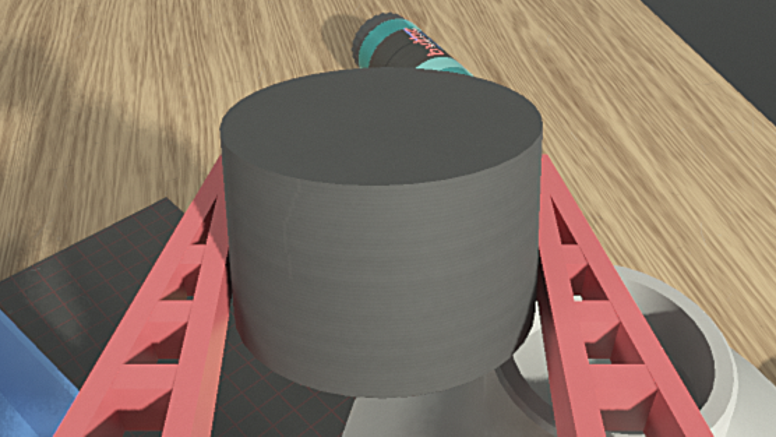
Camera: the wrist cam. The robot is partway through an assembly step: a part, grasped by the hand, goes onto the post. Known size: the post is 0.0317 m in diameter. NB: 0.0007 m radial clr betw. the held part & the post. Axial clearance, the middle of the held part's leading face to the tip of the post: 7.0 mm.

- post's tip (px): [610, 346]
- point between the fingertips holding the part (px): [383, 164]
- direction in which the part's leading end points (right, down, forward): [0.02, 0.96, 0.29]
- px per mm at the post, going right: 7.9
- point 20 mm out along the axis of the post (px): [633, 230]
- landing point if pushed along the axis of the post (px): [384, 337]
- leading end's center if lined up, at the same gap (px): [617, 307]
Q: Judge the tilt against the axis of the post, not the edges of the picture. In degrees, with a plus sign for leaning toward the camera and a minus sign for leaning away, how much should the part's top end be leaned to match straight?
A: +13°
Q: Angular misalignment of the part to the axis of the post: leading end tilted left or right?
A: right
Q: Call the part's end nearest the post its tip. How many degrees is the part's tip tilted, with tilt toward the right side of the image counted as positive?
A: 4°
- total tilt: 14°
